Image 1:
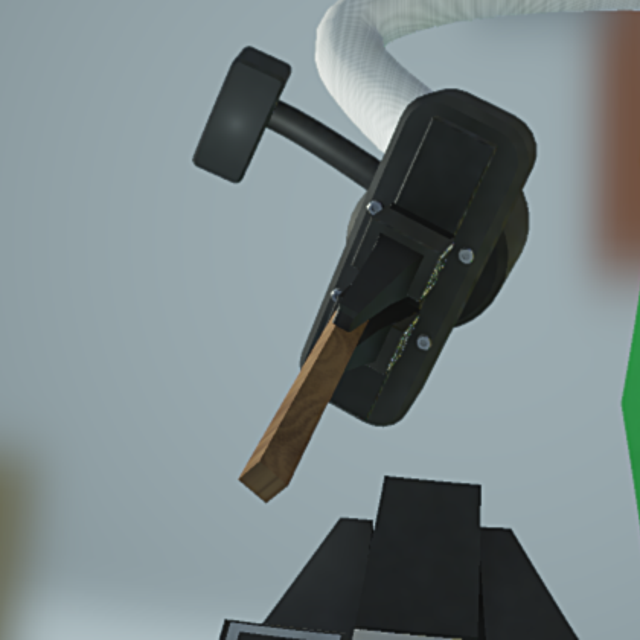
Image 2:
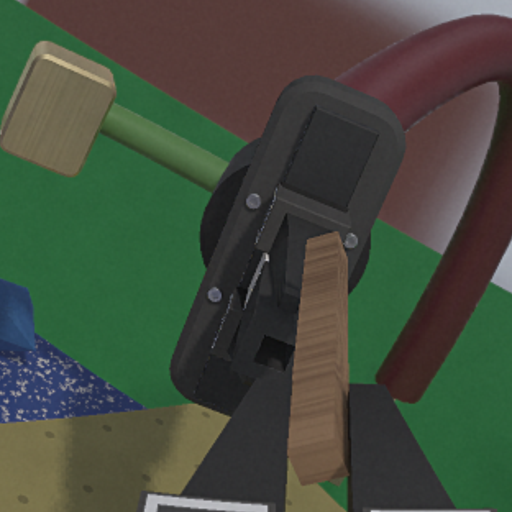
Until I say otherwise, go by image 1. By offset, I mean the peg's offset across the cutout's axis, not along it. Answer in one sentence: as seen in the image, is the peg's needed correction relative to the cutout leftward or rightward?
Its needed correction is rightward.
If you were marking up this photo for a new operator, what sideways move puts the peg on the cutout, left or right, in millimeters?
Right, 32.0 mm
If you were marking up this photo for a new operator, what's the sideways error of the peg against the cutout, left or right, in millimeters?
Left, 32.0 mm
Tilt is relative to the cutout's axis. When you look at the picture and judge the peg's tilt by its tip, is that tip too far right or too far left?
The tip is too far left.
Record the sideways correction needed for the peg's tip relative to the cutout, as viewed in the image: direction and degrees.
Right, 4°
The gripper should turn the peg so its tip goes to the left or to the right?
So the tip goes to the right.
